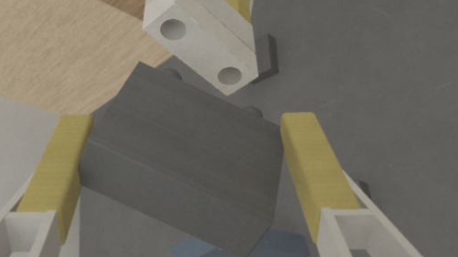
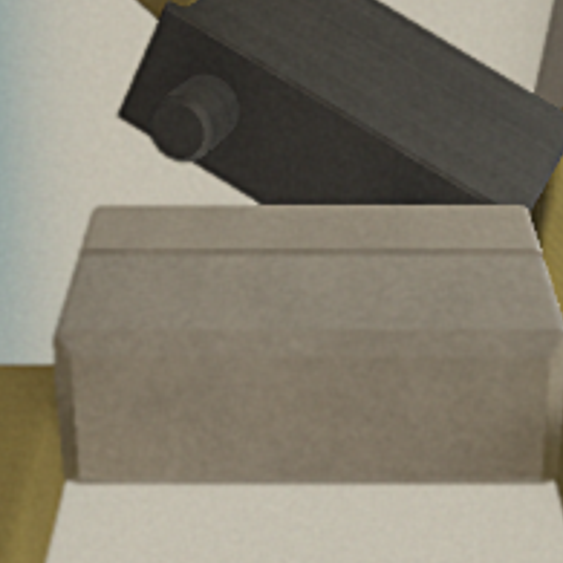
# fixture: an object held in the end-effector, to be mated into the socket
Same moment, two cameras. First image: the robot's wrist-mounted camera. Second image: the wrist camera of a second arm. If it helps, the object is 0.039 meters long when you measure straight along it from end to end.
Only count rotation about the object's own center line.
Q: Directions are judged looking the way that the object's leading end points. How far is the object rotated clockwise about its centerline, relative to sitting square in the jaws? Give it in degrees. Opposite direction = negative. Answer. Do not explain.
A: +21
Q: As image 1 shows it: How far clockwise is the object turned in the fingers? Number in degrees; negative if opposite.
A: +21
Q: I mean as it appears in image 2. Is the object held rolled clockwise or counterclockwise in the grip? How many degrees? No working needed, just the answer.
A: counterclockwise, 21°
